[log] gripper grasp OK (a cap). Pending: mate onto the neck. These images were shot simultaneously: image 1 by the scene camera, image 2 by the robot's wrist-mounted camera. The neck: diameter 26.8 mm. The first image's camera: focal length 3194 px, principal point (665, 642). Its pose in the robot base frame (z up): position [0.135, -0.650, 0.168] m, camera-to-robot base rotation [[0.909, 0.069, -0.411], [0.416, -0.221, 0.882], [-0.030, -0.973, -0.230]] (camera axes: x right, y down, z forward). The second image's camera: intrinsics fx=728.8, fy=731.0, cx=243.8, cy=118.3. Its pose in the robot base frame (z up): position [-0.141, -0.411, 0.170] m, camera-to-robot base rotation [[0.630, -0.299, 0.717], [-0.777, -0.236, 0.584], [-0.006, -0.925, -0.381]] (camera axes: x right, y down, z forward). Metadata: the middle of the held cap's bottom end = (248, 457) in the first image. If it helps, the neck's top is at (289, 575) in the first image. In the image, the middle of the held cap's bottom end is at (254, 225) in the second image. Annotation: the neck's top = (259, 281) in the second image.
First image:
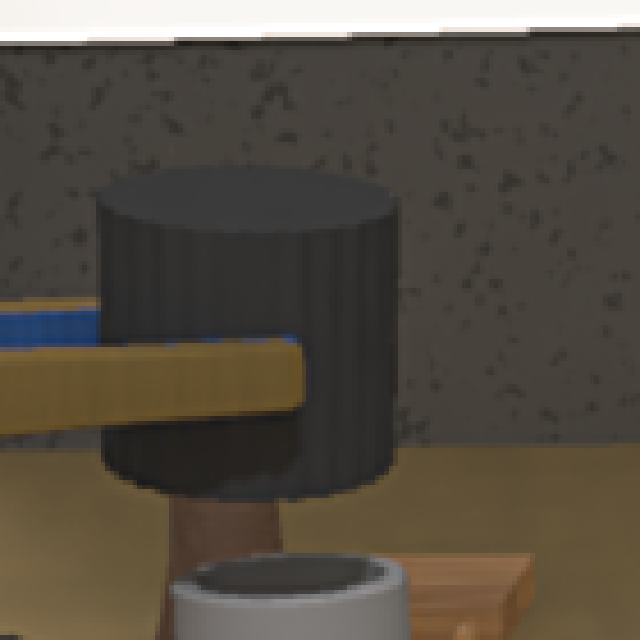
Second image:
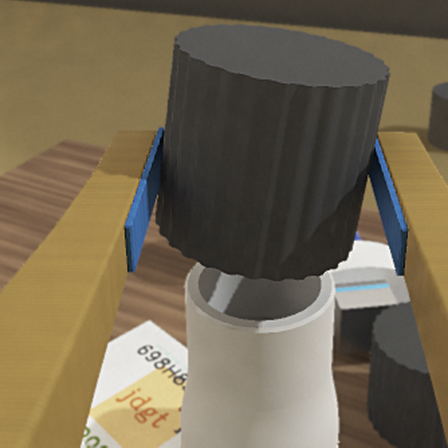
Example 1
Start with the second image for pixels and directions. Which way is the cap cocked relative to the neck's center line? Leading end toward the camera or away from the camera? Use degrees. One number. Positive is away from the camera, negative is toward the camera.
-3
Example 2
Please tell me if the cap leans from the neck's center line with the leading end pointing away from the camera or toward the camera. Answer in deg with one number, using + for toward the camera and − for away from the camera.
3
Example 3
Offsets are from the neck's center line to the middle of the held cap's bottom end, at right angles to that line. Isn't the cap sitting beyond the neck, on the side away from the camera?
No
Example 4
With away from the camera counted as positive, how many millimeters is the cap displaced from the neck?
-4 mm
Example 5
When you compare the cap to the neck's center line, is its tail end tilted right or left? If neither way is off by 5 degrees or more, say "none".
Right
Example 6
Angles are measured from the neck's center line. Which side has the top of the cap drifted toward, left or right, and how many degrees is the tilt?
Right, 8°
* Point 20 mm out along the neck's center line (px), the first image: (279, 401)
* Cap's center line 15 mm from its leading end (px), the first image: (249, 329)
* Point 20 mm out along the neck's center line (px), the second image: (260, 181)
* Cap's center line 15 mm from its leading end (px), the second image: (267, 142)
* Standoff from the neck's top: 14 mm
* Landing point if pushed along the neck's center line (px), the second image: (254, 294)
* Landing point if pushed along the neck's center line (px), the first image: (255, 576)
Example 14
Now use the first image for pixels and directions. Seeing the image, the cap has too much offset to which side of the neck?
The left
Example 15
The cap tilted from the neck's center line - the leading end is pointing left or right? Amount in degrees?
3 degrees left
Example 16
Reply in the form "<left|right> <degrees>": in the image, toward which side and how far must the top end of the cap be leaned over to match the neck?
left 3
